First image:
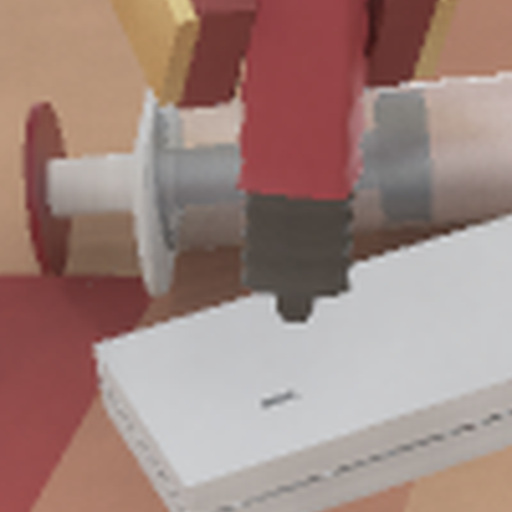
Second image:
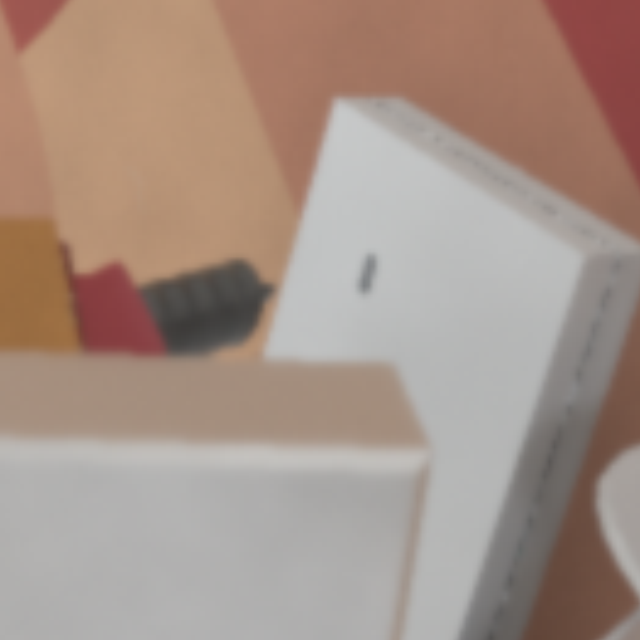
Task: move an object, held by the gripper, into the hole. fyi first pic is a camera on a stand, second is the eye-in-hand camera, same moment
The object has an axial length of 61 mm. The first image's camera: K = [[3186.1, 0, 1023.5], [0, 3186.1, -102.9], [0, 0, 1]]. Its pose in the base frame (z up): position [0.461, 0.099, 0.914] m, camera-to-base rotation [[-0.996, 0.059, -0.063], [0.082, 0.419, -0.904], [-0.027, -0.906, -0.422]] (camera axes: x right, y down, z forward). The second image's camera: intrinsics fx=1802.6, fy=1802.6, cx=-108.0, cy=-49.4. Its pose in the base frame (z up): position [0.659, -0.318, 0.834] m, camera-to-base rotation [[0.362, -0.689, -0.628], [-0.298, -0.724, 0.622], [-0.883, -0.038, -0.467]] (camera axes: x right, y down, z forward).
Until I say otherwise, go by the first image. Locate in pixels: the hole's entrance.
(279, 399)

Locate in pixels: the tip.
(294, 320)

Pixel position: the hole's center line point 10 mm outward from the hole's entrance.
(269, 330)

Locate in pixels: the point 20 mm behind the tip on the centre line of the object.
(300, 169)

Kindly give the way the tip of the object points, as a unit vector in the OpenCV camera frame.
[-0.11, 0.94, 0.31]

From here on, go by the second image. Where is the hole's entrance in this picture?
(367, 274)

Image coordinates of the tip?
(269, 293)

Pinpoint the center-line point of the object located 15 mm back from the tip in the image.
(153, 325)

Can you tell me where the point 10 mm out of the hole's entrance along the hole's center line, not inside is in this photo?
(295, 278)

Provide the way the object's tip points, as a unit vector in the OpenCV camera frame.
[0.89, -0.14, 0.43]

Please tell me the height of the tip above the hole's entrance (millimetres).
11.3

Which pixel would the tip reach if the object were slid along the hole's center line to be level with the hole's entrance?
(350, 288)

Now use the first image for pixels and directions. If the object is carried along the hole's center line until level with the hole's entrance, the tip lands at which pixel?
(305, 399)

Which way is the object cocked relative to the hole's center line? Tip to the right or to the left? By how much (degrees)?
9° left

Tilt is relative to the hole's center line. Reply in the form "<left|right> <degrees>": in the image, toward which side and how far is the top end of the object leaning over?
right 9

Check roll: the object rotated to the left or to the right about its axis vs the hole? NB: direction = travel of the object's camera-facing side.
left

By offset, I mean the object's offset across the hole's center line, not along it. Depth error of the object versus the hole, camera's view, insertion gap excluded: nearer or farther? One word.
nearer

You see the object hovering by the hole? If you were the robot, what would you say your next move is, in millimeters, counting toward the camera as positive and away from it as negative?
-1.0 mm

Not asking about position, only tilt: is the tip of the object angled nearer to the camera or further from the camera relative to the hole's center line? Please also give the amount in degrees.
4° nearer

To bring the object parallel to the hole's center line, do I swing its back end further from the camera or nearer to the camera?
nearer

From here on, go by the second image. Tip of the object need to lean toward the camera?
No

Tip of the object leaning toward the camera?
Yes
